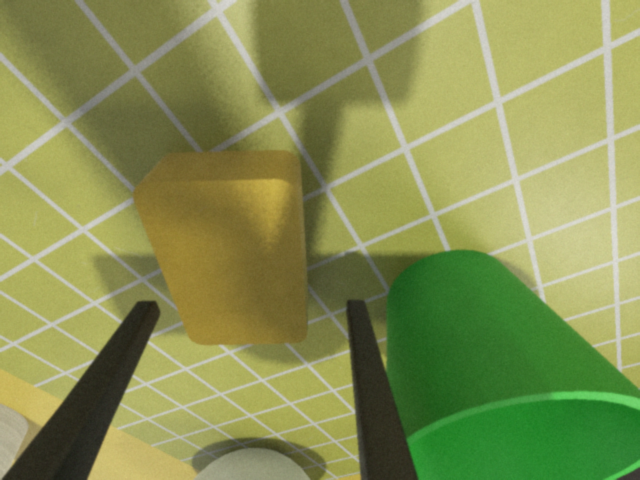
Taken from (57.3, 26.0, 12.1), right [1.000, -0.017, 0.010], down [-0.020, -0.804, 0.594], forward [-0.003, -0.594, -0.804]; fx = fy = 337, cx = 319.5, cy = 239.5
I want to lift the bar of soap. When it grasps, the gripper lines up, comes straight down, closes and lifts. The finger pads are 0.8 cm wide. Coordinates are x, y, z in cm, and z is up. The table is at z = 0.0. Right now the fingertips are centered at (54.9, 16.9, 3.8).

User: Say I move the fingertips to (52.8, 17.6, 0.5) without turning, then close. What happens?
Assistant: A finger hits the bar of soap on the way in.
